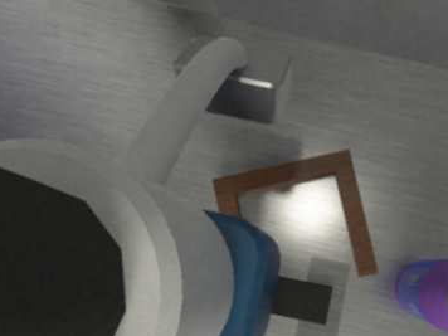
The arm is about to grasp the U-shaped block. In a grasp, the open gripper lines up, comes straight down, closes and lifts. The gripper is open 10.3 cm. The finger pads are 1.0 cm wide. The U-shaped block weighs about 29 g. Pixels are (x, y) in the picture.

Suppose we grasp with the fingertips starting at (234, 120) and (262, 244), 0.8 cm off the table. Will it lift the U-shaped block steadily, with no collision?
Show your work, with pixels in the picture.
Way in: clear.
The fingers overlap it by 0.4 cm from their tips.
Width at the pads: 1.4 cm
Once gripped, the pads press on it head-on.
Weight: about 29 g
Center of mass: (291, 211), 4.2 cm horizontally from the middle of where it's gripped
The pads can hold that.
Answer: Yes
